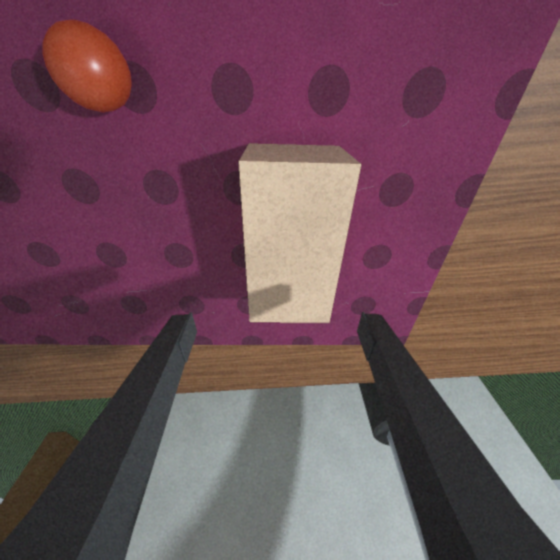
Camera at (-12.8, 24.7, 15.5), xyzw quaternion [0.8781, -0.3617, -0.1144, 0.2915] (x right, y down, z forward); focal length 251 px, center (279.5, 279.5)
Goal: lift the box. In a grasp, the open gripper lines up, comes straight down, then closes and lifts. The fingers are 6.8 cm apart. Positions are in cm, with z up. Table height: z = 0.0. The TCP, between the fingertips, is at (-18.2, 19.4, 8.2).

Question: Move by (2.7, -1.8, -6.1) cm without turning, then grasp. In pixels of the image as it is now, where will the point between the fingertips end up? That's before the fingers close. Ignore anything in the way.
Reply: (330, 238)

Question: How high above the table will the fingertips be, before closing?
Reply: 2.1 cm

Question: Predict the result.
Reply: A finger hits the box on the way in.

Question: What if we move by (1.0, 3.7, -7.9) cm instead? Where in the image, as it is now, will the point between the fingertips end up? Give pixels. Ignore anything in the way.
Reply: (243, 184)

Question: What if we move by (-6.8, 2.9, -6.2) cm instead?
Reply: (174, 284)

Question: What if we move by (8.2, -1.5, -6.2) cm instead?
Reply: (413, 164)

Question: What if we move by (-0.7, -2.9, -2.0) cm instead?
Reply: (305, 327)
